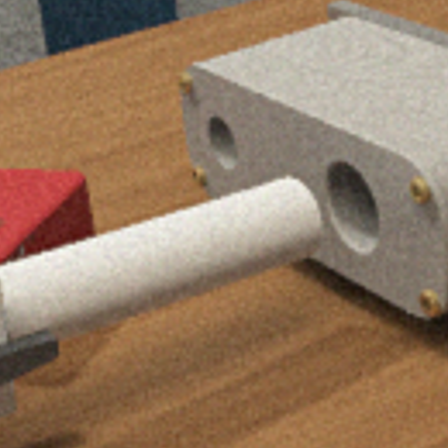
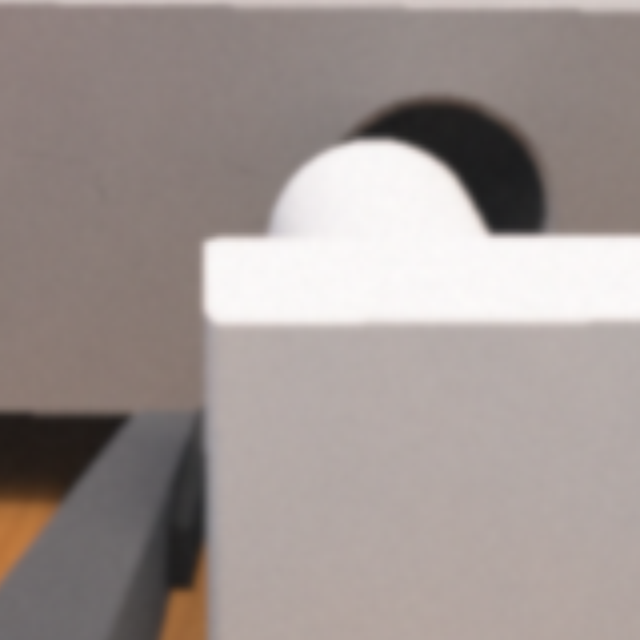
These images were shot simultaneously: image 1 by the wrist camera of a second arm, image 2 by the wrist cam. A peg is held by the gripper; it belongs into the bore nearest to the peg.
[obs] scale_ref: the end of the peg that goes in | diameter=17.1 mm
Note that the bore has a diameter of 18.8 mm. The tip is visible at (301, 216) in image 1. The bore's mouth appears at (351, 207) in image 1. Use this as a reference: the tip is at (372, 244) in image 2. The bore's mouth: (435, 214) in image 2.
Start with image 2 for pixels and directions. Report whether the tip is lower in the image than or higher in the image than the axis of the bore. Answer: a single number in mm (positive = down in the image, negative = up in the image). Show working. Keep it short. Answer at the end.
Tip at (372, 244), bore at (435, 214)
Gap along the axis ≈ 9.3 mm
Pushed straight in, it lands at (375, 218)
Its miss has a component of 5.2 px down in the image
Scale that way ≈ 11.64 px/mm
Offset = 5.2 / 11.64 = 0.4 mm
=> 0.4
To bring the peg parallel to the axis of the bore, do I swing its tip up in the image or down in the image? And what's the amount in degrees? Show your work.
Tip at (372, 244)
50 mm back along its center line: (415, 376)
If it were straight, that would be at (348, 429)
The difference has a component of 52.7 px up in the image
At about 14.85 px/mm, that's 52.7 / 14.85 = 3.5 mm
Its back end leans asin(3.5 / 50) = 4° that way, so its tip points down in the image
=> up, 4 degrees
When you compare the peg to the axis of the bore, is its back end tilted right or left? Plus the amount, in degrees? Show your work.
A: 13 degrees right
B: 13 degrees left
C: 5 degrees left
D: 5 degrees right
Tip at (372, 244)
50 mm back along its center line: (415, 376)
If it were straight, that would be at (348, 429)
The difference has a component of 65.6 px right
At about 15.41 px/mm, that's 65.6 / 15.41 = 4.3 mm
Its back end leans asin(4.3 / 50) = 5° that way, so its tip points left
=> D
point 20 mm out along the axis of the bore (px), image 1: (270, 237)
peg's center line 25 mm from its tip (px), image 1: (201, 249)
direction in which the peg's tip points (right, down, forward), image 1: [0.84, -0.19, 0.50]
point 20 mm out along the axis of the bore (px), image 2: (433, 273)
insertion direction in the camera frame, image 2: [0.07, -0.24, 0.97]
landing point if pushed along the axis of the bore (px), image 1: (338, 202)
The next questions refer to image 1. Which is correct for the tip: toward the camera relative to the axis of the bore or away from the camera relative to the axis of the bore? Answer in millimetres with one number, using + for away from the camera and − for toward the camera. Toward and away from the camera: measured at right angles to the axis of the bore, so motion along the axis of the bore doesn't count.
4.7
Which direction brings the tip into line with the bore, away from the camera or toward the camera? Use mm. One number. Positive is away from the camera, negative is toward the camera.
-4.7
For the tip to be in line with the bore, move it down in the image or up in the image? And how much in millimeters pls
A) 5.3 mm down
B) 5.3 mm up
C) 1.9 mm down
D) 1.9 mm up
C
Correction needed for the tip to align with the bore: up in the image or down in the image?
down
